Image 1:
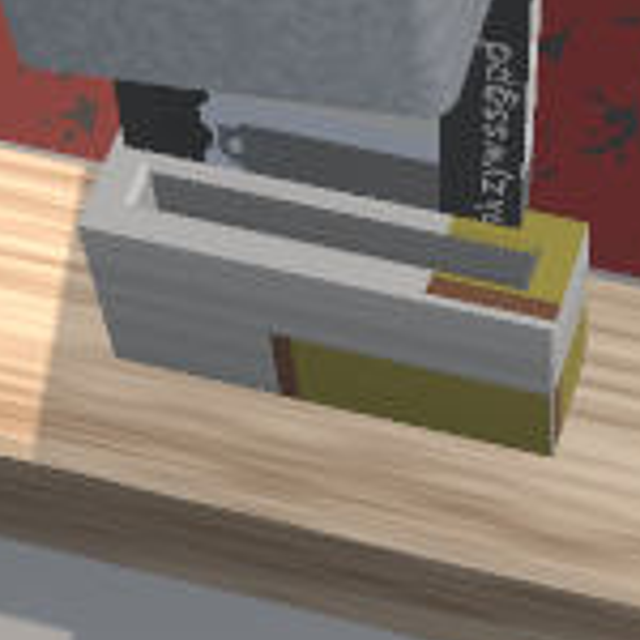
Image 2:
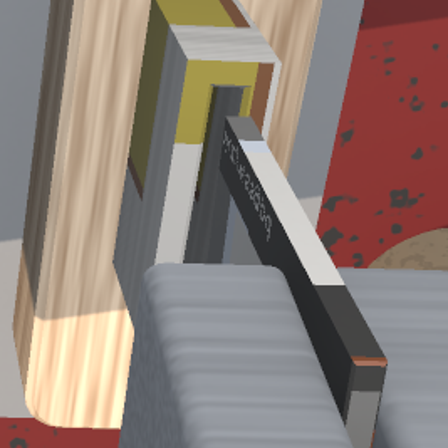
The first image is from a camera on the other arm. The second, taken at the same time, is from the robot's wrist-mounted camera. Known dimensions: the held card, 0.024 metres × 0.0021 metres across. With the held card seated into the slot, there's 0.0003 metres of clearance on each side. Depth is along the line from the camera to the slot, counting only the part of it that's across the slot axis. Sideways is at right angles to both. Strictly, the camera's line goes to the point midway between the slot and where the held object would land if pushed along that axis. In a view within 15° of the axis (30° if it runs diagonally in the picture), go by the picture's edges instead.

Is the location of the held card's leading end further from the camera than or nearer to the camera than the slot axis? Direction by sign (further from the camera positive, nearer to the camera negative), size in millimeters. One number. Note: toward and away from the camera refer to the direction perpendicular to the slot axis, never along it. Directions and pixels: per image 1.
0.0
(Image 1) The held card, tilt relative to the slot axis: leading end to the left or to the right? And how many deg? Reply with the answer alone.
3° left
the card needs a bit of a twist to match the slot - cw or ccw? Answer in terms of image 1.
cw
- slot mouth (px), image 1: (331, 224)
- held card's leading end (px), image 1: (325, 176)
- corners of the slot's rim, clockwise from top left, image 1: (147, 166), (534, 249), (521, 284), (132, 200)
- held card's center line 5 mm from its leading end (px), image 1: (321, 117)
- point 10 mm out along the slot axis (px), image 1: (316, 112)
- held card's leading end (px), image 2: (221, 242)
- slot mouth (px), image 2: (208, 213)
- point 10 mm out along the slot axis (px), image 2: (239, 282)
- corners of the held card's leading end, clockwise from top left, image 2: (225, 115), (250, 115), (217, 361), (193, 360)
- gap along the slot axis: 4.4 mm
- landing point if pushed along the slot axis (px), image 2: (208, 213)
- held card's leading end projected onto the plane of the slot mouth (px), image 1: (331, 224)
